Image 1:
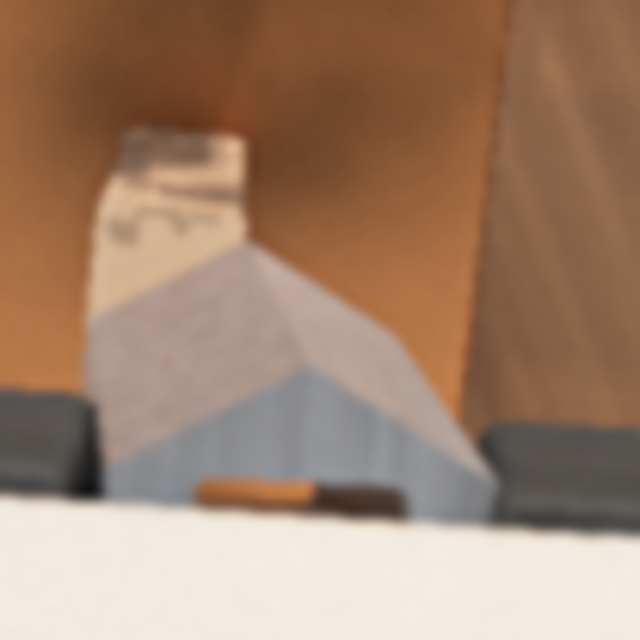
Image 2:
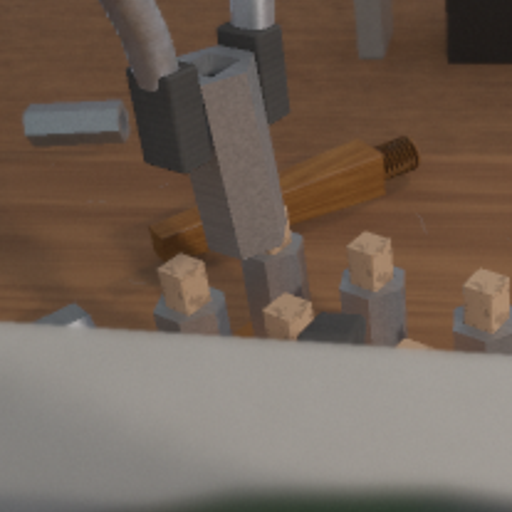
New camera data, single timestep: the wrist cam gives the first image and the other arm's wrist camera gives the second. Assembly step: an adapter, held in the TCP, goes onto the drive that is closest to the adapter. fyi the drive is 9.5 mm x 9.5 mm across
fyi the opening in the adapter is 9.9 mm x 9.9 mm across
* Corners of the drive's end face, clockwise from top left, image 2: (261, 310), (285, 292), (312, 302), (289, 321)
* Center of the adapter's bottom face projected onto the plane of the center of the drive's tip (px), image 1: (235, 356)
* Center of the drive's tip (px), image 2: (287, 306)
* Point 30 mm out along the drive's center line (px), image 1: (153, 349)
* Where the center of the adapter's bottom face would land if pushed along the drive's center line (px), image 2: (261, 311)
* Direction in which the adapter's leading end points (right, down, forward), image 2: [0.08, 0.78, 0.62]
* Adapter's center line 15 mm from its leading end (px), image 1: (252, 462)
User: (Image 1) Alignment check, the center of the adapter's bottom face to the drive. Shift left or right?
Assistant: Left
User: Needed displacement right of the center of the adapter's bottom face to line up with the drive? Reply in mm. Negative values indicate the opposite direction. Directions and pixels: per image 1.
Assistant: -4.6
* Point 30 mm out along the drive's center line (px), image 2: (272, 206)
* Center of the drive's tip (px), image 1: (164, 281)
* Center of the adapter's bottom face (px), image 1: (235, 414)
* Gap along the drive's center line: 22.8 mm
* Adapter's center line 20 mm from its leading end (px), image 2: (232, 166)
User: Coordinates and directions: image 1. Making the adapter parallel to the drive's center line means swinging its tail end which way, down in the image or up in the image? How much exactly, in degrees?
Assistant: 1 deg up
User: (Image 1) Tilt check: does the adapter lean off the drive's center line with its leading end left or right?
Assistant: Left
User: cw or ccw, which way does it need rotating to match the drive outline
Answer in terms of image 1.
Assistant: cw
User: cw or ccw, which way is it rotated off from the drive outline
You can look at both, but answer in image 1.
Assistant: ccw
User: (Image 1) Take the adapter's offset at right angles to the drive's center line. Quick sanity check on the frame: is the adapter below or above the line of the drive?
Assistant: Below
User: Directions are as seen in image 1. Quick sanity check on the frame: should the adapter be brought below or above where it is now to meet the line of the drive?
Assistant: Above
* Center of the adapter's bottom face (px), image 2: (248, 236)
